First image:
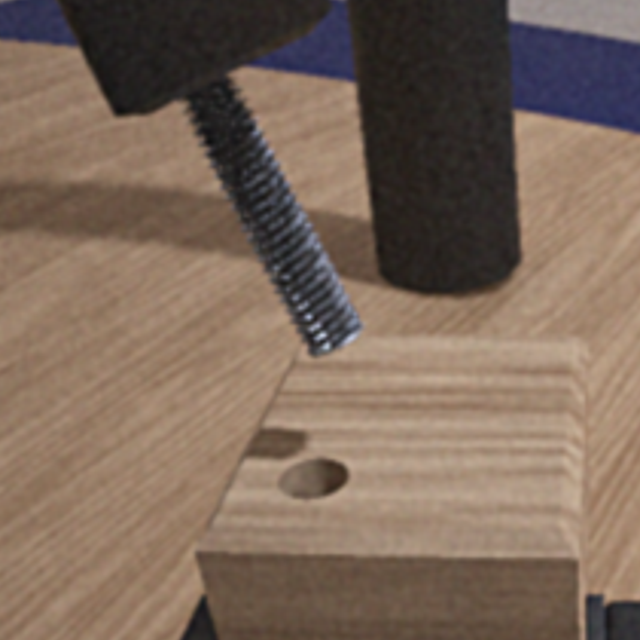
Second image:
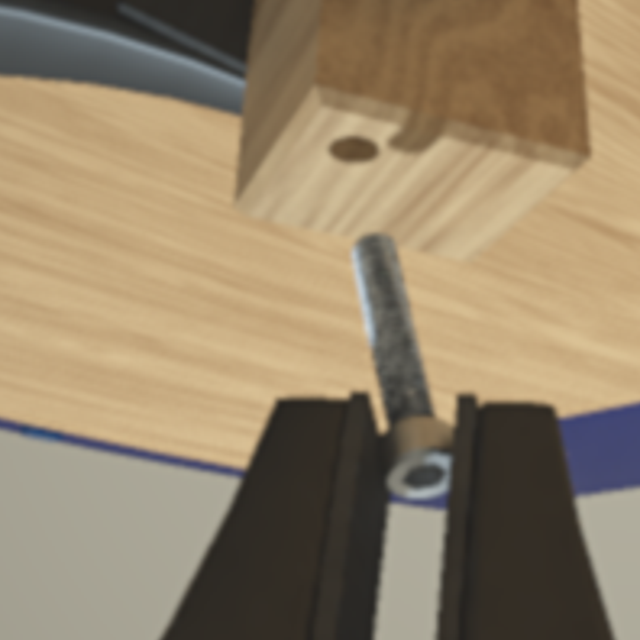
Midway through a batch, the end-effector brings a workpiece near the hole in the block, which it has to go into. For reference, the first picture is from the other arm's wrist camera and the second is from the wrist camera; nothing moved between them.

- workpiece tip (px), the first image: (337, 341)
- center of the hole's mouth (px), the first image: (313, 478)
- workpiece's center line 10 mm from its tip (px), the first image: (261, 197)
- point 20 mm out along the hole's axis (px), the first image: (269, 169)
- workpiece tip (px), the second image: (373, 247)
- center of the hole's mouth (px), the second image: (354, 150)
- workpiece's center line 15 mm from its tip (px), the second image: (402, 380)
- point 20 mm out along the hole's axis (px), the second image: (349, 365)
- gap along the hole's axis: 8 mm
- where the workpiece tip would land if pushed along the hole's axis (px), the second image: (375, 167)
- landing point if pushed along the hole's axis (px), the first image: (352, 453)

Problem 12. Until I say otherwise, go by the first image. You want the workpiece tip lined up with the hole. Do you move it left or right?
left

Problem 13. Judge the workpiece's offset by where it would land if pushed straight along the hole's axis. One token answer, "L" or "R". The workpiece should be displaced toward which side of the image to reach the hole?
L

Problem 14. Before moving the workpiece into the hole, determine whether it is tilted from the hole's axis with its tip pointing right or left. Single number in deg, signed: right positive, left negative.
20

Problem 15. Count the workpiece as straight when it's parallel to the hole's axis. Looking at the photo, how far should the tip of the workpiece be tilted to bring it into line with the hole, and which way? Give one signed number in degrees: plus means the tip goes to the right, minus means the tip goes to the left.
-20°

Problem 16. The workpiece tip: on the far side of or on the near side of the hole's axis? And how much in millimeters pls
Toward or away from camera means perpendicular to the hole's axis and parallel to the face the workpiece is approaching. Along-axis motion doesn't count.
2 mm to the far side
